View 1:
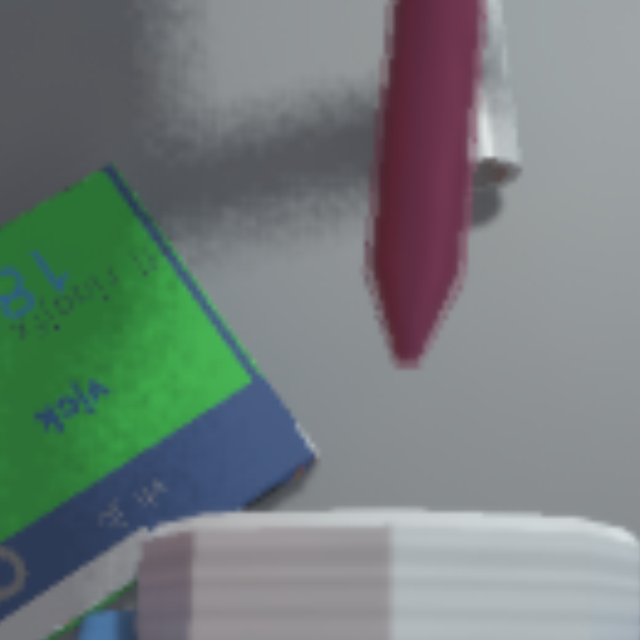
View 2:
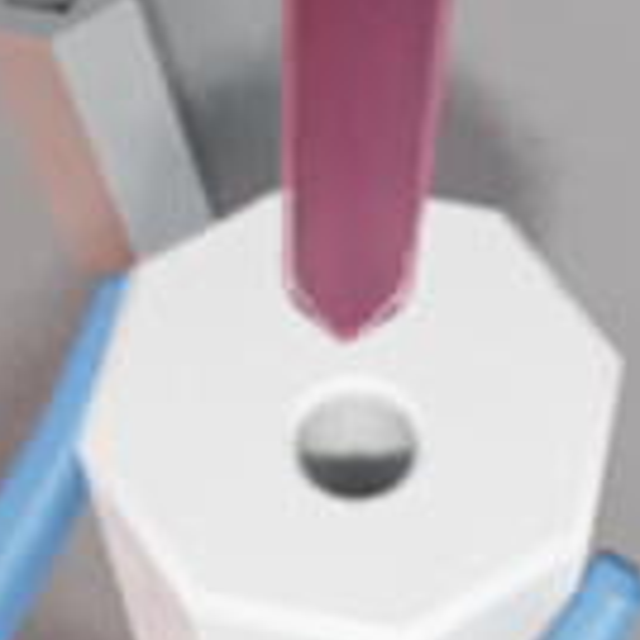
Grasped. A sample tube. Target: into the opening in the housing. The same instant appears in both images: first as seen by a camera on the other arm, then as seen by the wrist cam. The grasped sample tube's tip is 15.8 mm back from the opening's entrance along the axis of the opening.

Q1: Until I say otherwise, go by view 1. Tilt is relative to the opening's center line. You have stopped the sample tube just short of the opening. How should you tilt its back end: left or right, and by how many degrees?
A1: Left, 4°
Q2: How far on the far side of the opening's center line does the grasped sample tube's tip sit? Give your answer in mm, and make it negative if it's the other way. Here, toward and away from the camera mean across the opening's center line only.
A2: +0.6
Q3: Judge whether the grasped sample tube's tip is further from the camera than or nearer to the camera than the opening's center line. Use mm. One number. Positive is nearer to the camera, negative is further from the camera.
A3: -0.6
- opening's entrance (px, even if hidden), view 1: [419, 525]
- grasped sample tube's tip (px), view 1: [406, 367]
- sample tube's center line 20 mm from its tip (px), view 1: [422, 175]
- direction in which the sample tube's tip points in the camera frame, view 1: [-0.08, 0.97, -0.21]
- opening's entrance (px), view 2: [356, 439]
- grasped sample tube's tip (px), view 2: [344, 330]
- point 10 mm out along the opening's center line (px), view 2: [354, 381]
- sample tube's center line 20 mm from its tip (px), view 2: [353, 195]
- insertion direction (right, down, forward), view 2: [-0.03, 0.31, 0.95]
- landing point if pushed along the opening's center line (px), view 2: [346, 425]
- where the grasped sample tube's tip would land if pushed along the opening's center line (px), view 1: [404, 525]
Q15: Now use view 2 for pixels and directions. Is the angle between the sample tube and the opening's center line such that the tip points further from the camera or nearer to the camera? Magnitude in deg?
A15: further, 3°
